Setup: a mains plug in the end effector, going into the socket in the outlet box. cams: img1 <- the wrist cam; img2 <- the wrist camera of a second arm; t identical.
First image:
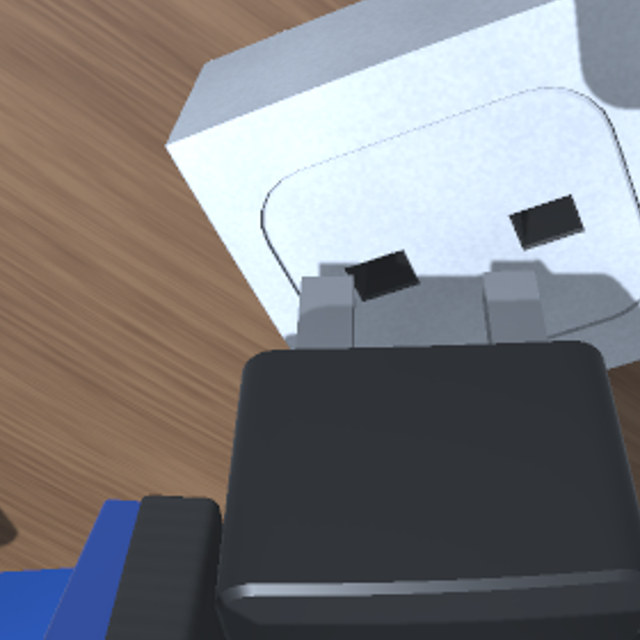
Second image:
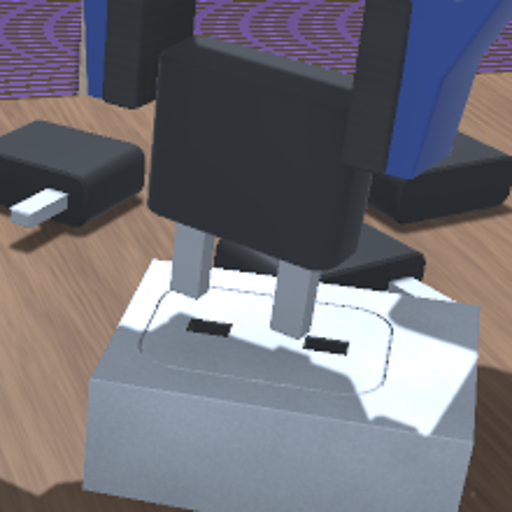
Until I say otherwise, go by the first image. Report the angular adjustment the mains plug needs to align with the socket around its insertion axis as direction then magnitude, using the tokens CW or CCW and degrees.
CCW 22

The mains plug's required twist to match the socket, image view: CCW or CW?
CCW

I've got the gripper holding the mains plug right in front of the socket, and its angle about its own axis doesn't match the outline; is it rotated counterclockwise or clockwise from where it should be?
It's rotated 22° clockwise from where it should be.

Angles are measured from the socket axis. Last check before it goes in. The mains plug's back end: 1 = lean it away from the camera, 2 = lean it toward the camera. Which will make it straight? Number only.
2

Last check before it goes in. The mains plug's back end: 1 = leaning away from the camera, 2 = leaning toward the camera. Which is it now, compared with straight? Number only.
1

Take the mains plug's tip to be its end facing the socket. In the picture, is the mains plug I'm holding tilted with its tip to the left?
Yes

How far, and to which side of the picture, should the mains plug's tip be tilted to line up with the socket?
3° to the right

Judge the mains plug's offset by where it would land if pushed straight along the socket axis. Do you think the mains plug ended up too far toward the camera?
No

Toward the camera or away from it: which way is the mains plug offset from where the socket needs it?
Away

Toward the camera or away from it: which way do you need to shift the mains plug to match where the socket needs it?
Toward

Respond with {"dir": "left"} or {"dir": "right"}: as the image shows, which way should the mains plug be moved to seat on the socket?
{"dir": "right"}

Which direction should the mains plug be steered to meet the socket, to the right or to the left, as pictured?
It should be steered to the right.
